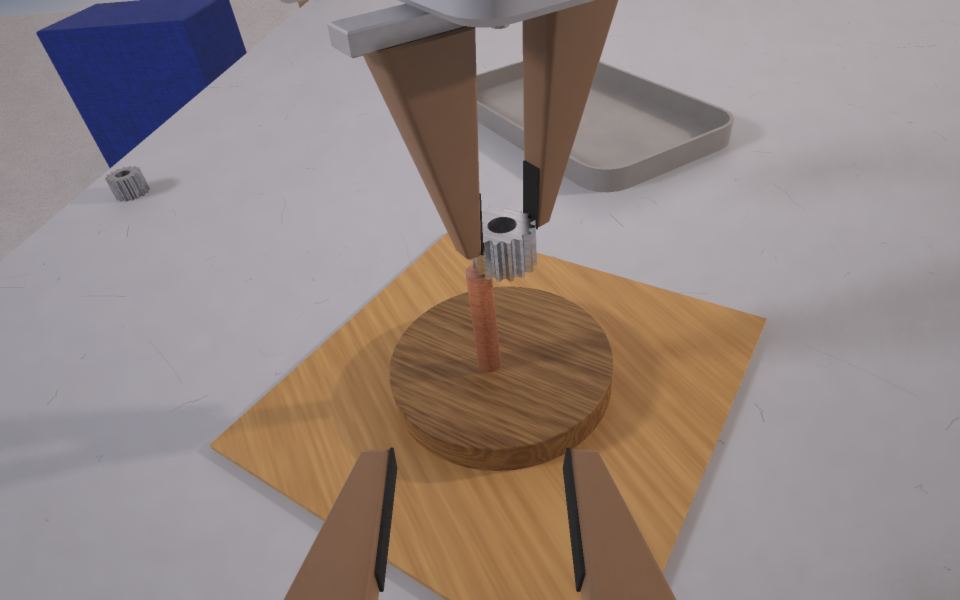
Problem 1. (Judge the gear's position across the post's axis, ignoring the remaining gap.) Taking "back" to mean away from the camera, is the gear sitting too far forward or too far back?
too far back
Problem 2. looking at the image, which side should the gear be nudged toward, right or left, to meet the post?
left
